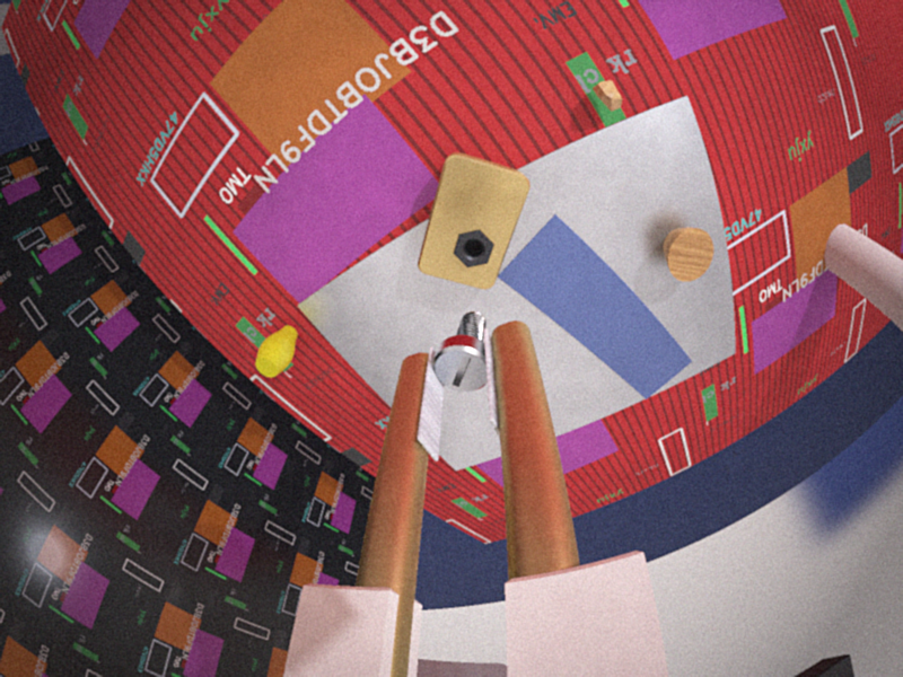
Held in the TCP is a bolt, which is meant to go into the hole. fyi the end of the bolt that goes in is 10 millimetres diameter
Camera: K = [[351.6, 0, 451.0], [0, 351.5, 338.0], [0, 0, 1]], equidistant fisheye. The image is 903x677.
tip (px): (473, 321)
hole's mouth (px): (473, 249)
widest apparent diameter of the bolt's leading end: 25 px
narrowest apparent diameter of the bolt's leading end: 21 px
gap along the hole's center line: 76 mm
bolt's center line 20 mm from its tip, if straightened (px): (474, 353)
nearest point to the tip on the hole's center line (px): (477, 318)
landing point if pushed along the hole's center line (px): (471, 251)

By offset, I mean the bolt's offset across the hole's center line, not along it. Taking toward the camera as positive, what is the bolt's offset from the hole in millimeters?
-1 mm

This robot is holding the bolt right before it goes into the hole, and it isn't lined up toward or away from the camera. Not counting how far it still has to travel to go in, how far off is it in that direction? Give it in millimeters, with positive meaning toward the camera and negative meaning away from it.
-1 mm

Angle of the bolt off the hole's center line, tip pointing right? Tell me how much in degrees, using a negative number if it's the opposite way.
8

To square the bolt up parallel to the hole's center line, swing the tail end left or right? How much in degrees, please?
right, 8 deg
